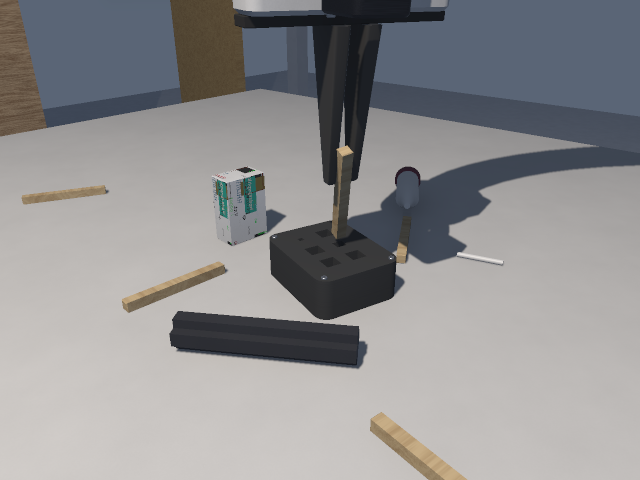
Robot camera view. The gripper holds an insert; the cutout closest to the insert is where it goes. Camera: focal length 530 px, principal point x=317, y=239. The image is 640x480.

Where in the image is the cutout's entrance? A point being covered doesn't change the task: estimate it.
x=339, y=243
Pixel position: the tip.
x=338, y=234
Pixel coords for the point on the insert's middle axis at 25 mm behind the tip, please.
x=340, y=211
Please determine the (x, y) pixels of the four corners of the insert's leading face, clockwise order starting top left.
x=332, y=233, x=340, y=229, x=344, y=236, x=336, y=239
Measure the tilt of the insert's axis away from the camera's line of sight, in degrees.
40
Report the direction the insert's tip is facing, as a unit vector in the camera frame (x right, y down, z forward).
[-0.02, 0.64, 0.77]
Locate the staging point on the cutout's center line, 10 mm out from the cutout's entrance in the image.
x=339, y=231
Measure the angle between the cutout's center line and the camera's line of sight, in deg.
64
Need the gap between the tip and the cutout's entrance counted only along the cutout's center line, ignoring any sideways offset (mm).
7.8
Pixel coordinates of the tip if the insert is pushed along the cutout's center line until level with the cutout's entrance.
x=338, y=243
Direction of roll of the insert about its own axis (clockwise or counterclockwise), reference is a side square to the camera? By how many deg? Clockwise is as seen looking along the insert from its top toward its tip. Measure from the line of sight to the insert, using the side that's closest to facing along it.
Hard to tell from this view: somewhere between 0° and 44° counterclockwise. A closer look or another angle would help.
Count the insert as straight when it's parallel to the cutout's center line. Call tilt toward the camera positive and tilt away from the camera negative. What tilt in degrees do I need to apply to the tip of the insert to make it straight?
+24°
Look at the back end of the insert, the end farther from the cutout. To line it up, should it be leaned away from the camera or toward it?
Away
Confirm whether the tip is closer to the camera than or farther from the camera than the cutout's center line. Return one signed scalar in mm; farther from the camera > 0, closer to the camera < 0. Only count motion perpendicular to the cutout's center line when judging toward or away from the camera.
-0.5
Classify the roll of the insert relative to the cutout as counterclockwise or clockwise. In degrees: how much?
Unclear from this view: somewhere between 21° clockwise and 23° counterclockwise. A closer look or another angle would help.
